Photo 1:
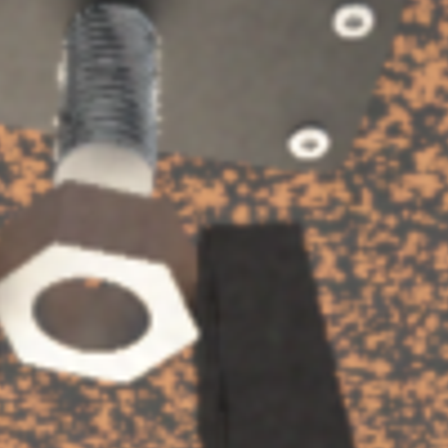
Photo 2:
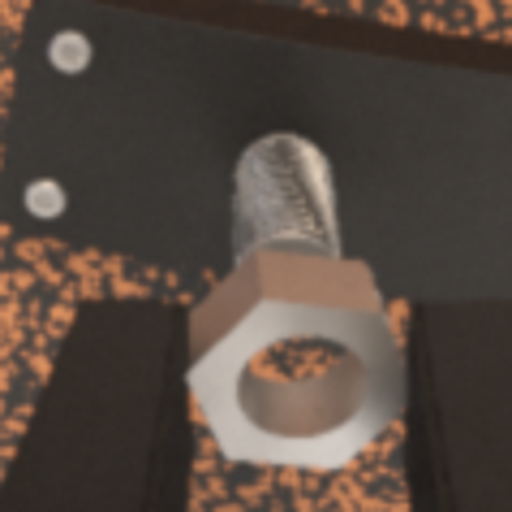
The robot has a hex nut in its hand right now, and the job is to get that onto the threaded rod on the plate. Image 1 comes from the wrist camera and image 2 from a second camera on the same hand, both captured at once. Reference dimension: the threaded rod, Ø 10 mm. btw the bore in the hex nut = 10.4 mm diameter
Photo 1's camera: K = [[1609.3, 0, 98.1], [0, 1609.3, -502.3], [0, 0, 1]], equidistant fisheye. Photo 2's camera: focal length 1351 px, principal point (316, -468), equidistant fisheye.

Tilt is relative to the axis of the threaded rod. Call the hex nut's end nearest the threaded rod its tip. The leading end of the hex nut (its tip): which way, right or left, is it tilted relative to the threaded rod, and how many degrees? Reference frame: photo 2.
Left, 4°

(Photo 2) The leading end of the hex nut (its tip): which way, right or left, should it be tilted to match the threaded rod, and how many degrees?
Right, 4°

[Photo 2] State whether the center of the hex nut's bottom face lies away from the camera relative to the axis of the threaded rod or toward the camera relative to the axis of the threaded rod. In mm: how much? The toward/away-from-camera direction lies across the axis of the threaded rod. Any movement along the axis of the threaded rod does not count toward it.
away, 0.1 mm

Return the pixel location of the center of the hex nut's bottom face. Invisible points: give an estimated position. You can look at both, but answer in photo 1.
(101, 247)

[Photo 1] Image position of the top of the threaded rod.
(104, 180)

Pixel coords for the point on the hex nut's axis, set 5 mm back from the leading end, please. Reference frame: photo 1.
(95, 287)

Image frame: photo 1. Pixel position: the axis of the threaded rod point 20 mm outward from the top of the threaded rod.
(97, 337)

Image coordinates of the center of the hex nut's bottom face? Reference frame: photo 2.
(291, 332)

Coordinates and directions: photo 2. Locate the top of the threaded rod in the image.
(288, 278)

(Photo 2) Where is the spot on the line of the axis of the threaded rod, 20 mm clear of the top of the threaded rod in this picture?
(296, 405)

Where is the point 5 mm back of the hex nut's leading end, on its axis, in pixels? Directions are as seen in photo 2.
(298, 364)

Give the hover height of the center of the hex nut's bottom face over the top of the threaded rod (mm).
9.1 mm

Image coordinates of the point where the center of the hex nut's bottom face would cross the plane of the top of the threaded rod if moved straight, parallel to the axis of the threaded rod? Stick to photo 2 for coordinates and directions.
(288, 279)

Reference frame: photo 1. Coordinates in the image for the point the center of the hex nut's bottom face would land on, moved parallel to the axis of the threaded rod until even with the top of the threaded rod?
(104, 179)
